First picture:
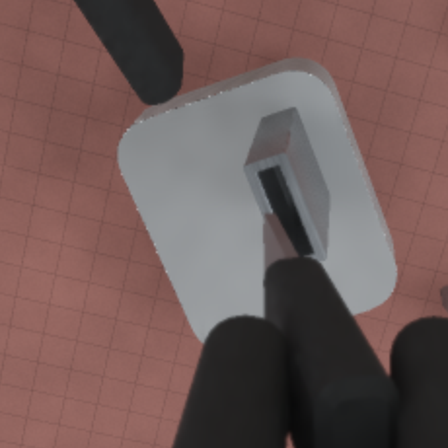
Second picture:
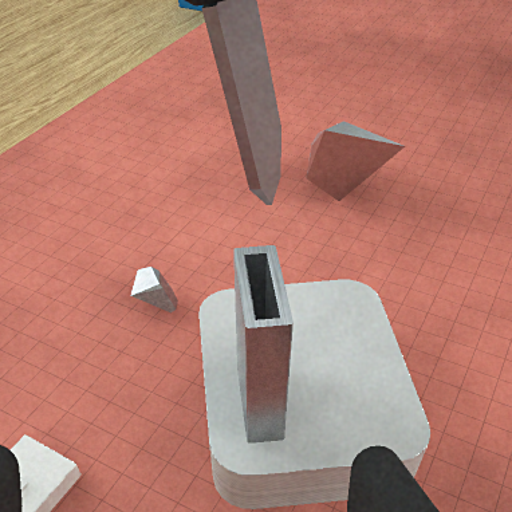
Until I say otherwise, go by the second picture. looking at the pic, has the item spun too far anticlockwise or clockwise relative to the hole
clockwise

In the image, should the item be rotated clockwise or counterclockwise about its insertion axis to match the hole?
counterclockwise

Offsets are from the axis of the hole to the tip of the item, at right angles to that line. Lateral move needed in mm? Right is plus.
-2 mm

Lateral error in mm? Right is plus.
2 mm

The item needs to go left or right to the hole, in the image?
Left

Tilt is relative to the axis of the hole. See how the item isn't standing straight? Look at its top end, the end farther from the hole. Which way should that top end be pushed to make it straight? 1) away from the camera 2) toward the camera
1

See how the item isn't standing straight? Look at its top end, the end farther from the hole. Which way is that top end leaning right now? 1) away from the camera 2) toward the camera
2

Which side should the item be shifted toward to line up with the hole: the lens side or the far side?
the far side

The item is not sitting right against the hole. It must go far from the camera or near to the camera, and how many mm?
Far from the camera, by 2 mm.

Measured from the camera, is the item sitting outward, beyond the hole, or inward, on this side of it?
Inward

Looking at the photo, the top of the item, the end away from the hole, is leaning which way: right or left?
left

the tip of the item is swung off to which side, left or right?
right

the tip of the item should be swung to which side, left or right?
left
